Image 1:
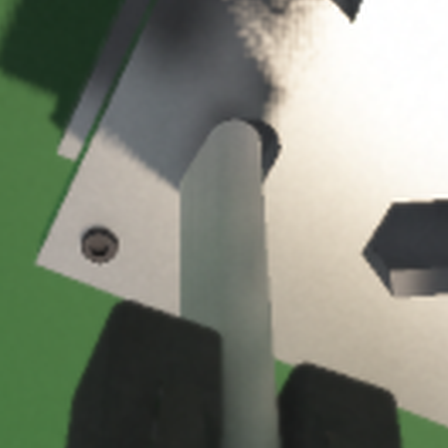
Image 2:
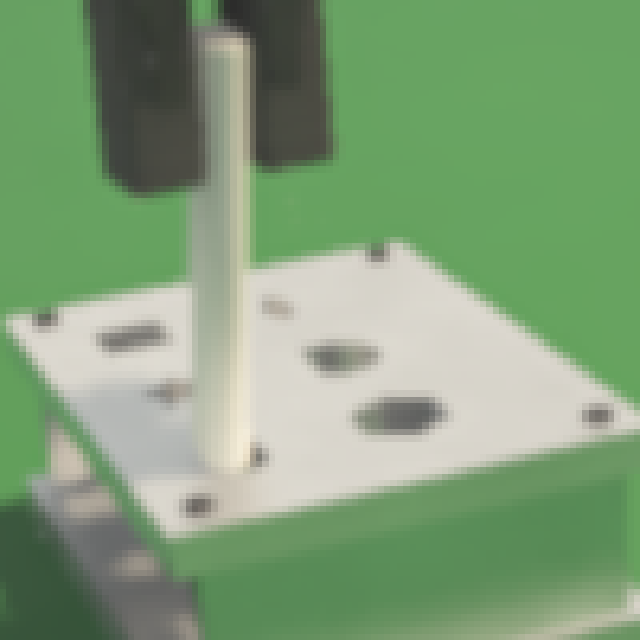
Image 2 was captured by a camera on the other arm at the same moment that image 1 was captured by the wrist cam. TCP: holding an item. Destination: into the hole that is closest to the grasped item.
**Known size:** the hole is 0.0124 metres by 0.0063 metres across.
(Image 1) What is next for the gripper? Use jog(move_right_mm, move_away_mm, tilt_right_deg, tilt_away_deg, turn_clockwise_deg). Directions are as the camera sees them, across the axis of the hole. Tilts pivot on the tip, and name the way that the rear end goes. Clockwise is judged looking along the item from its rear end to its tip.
jog(2.0, 0.9, -1, -6, -3)
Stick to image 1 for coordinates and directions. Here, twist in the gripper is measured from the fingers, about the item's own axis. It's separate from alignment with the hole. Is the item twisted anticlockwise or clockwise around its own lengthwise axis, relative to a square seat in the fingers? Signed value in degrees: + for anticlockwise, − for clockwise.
-6
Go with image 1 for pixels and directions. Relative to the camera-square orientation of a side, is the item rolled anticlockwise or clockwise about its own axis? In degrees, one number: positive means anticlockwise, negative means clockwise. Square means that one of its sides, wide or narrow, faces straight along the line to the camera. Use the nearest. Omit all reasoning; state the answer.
-30
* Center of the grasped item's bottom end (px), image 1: (220, 164)
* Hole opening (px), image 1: (238, 169)
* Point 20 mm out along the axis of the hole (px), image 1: (239, 265)
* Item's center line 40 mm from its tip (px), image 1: (227, 415)
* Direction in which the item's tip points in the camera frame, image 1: [-0.02, -0.69, 0.72]
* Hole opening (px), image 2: (236, 451)
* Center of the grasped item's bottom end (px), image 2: (220, 450)
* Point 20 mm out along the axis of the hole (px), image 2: (221, 305)
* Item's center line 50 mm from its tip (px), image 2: (216, 76)
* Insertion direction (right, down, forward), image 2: [0.09, 0.92, 0.38]
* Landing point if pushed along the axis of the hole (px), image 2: (220, 455)
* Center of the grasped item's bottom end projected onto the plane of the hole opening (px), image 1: (220, 161)
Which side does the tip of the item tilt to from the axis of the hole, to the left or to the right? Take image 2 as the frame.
Left
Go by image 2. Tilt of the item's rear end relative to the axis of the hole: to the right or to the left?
Right
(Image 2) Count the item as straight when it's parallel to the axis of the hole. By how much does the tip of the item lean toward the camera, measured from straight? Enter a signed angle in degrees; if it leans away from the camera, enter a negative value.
-4°
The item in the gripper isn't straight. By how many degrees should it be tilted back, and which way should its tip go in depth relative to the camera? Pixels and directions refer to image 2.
4°, tip toward the camera
